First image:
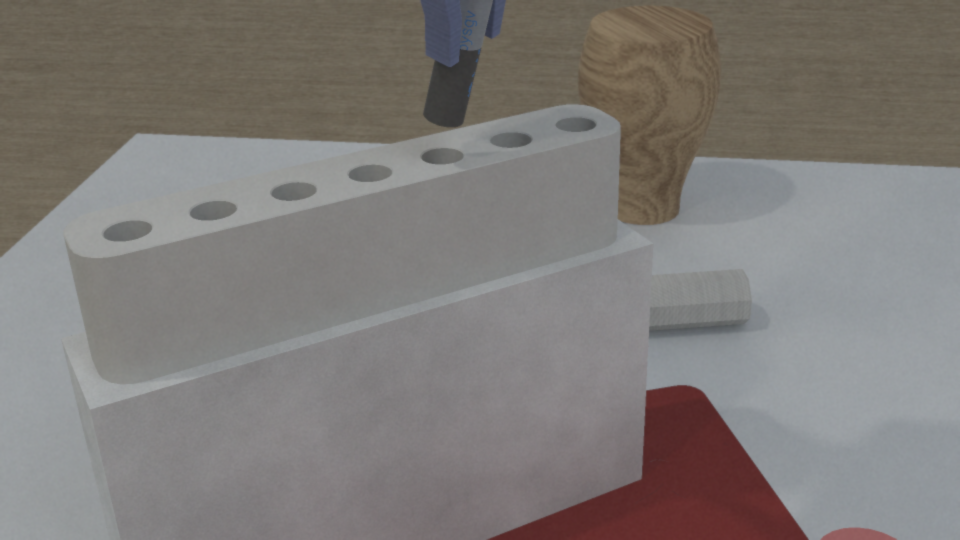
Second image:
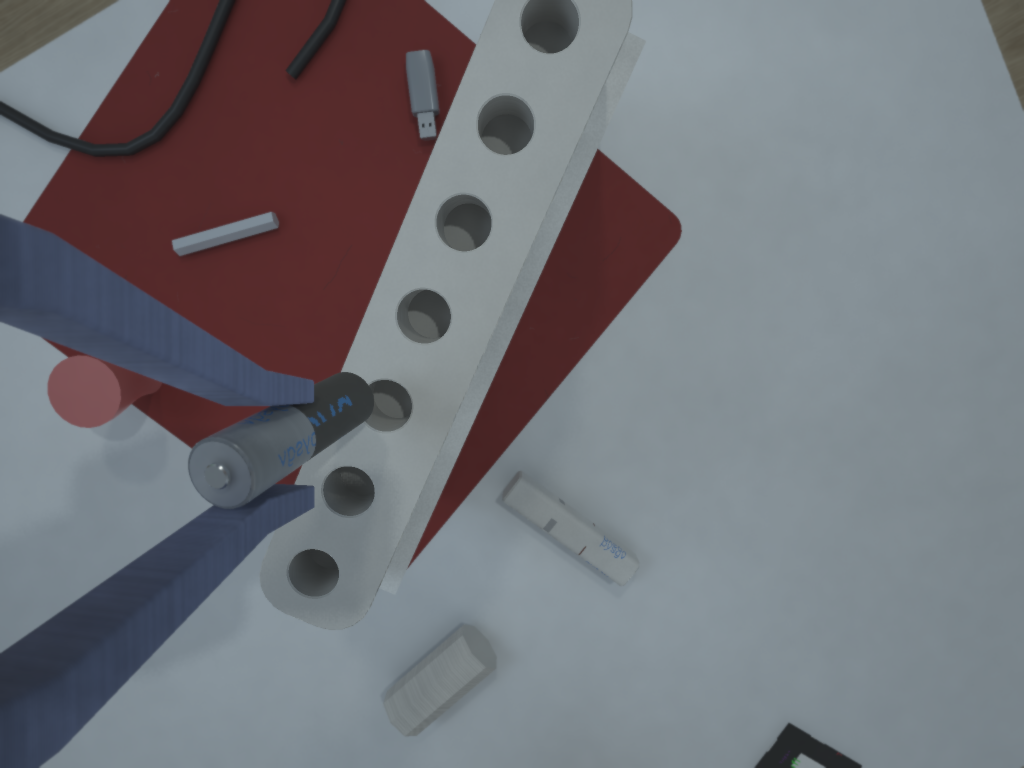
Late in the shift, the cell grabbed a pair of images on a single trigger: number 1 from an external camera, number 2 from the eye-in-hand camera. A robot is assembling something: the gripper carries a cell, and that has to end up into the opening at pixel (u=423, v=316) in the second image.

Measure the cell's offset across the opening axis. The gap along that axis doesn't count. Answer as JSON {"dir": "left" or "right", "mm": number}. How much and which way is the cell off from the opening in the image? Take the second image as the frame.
{"dir": "left", "mm": 17.3}

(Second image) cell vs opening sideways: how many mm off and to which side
17.3 mm, left

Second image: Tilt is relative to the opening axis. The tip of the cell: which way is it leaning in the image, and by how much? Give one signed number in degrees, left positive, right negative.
-13°

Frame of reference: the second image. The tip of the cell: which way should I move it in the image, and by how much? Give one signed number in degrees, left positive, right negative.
13°

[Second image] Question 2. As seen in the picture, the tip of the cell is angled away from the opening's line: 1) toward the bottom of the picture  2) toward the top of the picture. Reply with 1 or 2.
2

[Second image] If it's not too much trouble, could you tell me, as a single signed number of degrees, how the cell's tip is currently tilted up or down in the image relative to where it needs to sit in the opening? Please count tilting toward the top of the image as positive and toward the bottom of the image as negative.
+6°

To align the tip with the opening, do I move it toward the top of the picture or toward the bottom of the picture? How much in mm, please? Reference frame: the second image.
20.1 mm up
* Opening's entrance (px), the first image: (370, 172)
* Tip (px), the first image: (443, 118)
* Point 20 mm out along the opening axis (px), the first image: (365, 118)
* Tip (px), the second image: (349, 398)
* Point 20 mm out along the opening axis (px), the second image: (412, 320)
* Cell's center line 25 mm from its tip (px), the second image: (295, 430)
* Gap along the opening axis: 17.1 mm
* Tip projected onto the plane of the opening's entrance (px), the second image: (364, 387)
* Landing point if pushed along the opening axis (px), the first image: (445, 164)

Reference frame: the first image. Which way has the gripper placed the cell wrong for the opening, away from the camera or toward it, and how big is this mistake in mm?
Away from the camera, 3.3 mm.

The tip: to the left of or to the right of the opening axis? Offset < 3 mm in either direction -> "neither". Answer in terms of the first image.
Right

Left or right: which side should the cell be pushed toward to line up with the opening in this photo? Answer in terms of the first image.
left
